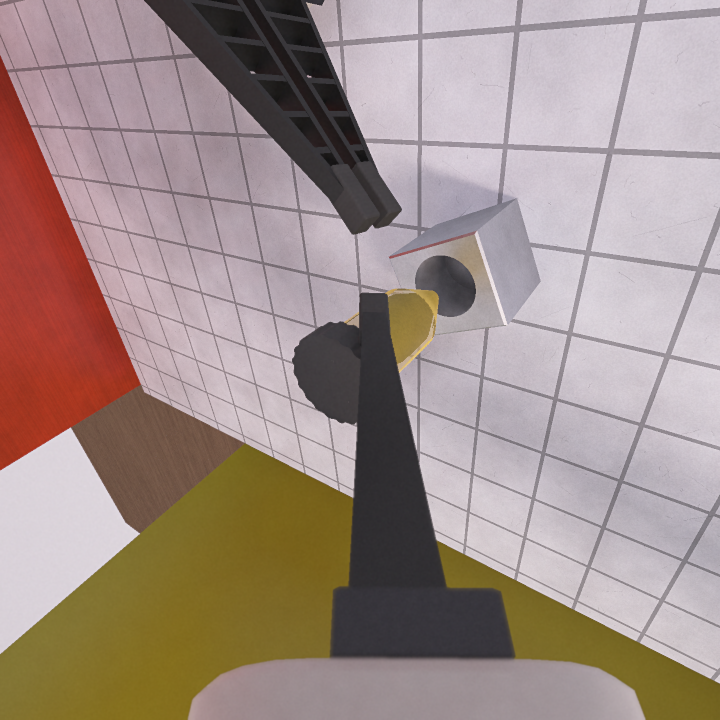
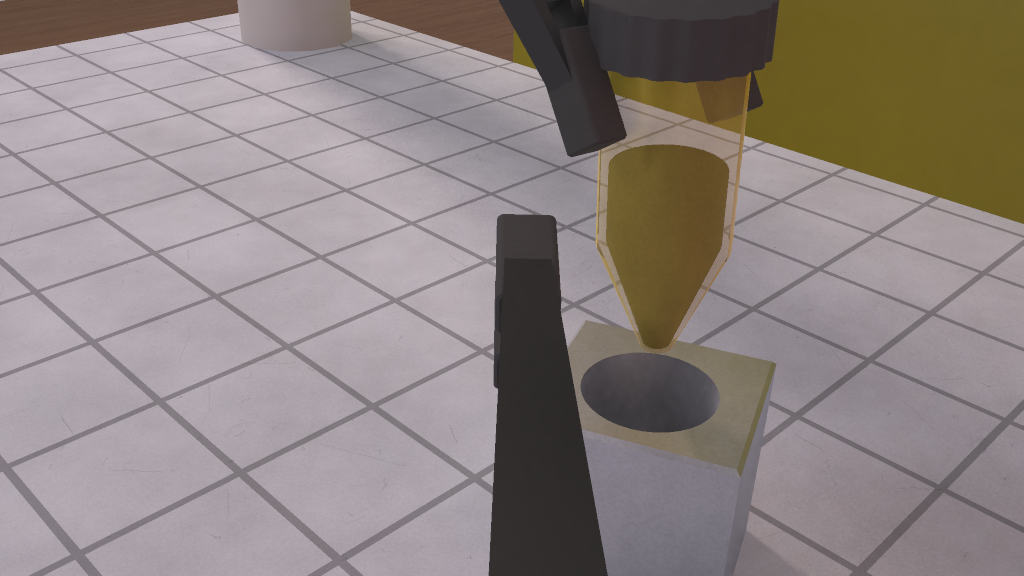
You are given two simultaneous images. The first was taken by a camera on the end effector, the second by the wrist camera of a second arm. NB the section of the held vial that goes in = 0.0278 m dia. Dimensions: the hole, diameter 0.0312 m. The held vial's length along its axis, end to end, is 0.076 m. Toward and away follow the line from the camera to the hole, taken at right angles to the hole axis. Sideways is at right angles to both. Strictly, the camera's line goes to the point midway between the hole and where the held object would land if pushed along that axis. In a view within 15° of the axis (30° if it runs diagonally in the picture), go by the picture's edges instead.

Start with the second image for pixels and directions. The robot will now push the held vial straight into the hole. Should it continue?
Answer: Yes. It's lined up and straight, so push it straight in.
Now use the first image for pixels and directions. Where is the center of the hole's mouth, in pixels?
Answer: (444, 287)
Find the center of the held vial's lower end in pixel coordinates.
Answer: (431, 297)
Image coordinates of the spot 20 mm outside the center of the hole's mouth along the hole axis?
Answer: (424, 305)
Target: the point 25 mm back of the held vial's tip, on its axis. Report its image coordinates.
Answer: (405, 319)
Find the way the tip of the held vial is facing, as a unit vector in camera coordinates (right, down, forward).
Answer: [0.54, -0.46, 0.70]
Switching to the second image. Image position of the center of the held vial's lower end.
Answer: (656, 344)
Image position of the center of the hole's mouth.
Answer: (649, 390)
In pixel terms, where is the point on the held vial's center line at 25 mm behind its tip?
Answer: (663, 243)
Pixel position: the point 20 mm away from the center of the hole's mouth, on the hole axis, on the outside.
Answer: (658, 313)
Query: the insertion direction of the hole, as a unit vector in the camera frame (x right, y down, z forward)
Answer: [-0.02, 0.87, 0.49]
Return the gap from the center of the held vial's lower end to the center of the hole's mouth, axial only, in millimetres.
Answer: 12.4 mm
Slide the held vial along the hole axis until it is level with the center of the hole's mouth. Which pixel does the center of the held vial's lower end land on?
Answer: (650, 391)
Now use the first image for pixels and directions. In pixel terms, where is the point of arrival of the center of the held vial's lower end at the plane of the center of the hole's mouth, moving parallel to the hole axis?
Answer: (443, 286)
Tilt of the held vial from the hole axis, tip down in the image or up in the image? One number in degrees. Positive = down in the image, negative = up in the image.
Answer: 1
